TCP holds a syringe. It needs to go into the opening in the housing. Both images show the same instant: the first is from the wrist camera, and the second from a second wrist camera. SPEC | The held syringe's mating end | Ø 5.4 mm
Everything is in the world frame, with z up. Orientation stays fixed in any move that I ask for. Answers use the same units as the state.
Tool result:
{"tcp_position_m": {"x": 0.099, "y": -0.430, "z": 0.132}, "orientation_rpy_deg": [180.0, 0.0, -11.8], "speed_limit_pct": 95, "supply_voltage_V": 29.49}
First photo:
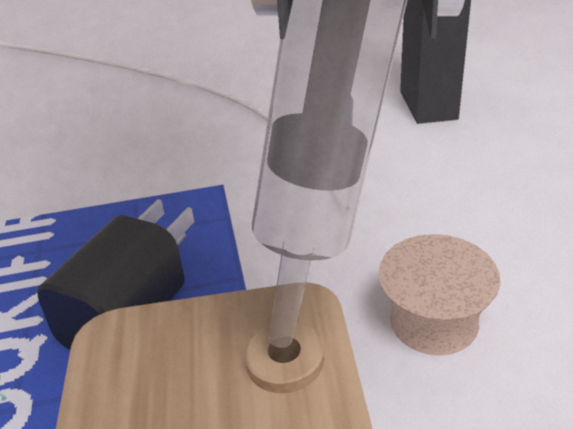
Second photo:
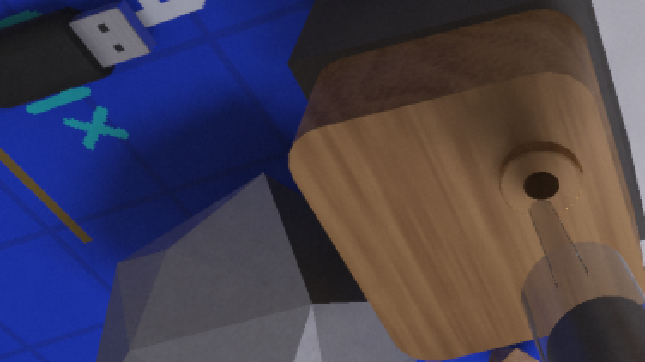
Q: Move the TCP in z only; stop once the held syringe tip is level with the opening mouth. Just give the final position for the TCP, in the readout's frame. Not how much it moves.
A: {"x": 0.099, "y": -0.430, "z": 0.127}
